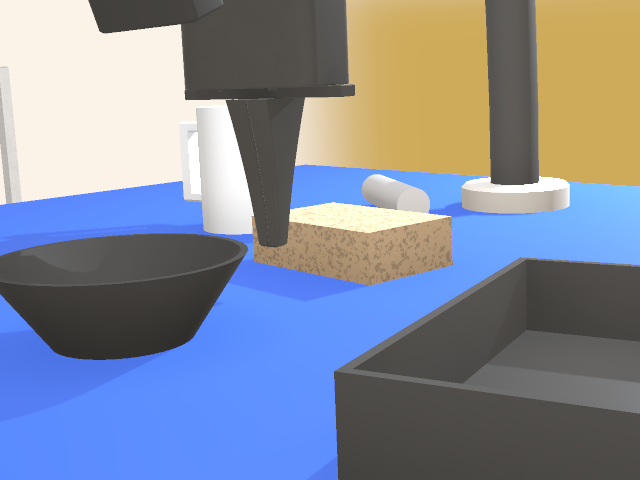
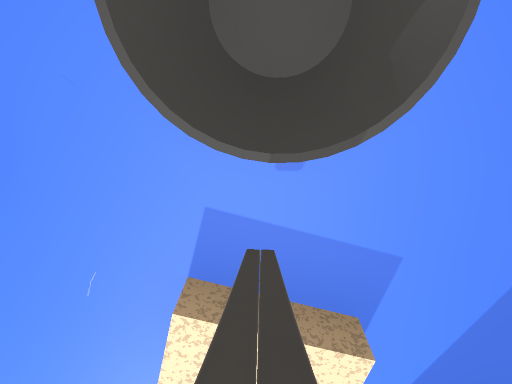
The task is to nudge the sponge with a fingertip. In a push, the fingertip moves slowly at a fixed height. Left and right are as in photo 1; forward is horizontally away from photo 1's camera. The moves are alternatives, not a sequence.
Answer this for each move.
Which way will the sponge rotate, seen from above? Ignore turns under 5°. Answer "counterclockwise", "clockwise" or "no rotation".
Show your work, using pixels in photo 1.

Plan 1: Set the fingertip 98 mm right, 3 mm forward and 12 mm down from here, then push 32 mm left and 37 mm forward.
Center of mass: (349, 239)
Path: (448, 259) to (386, 249)
The line of the push goes through the center of mass.
That leaves almost no lever to turn it.
Answer: no rotation

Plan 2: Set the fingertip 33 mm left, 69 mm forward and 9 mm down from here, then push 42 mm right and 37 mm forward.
Center of mass: (349, 239)
Path: (228, 242) to (296, 229)
Looking along the push, its line passes 54 mm left of the center of mass.
Pushing on the left turns it clockwise.
Answer: clockwise
